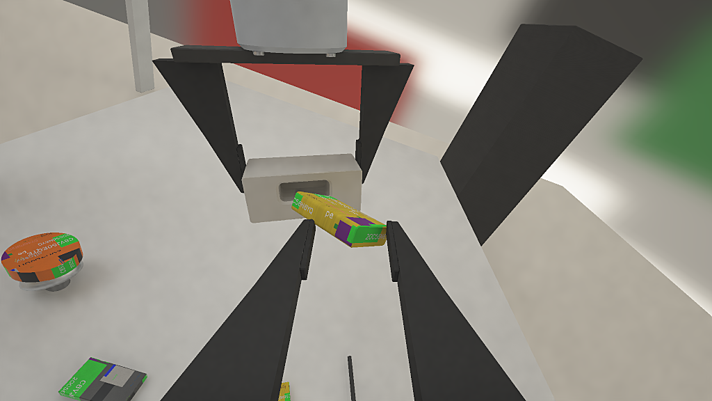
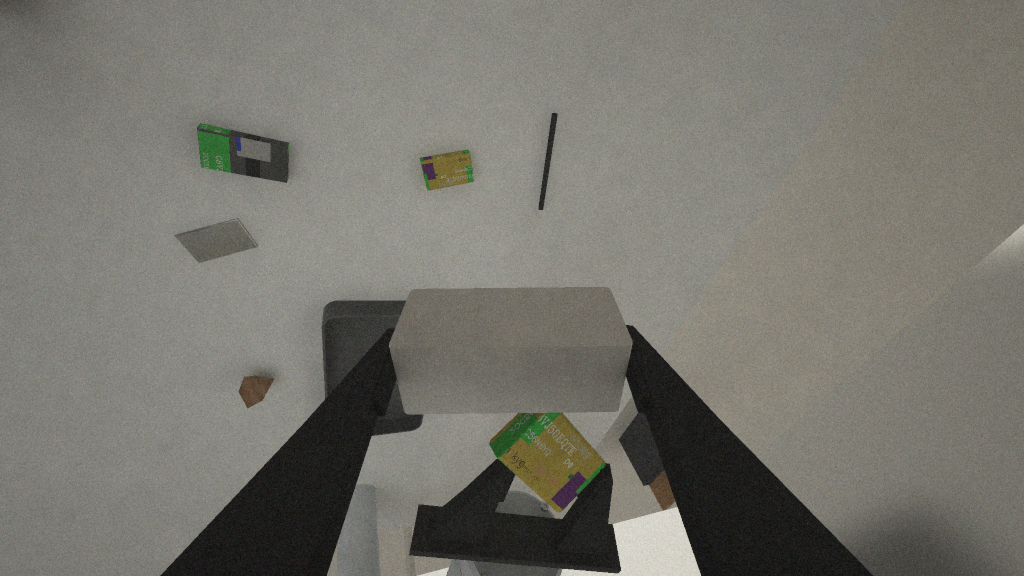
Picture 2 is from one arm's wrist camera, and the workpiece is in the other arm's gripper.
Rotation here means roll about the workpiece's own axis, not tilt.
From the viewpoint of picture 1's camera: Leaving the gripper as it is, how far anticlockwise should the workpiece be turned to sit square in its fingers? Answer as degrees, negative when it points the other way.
27
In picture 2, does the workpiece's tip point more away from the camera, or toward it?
Toward
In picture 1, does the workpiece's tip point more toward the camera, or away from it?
Away
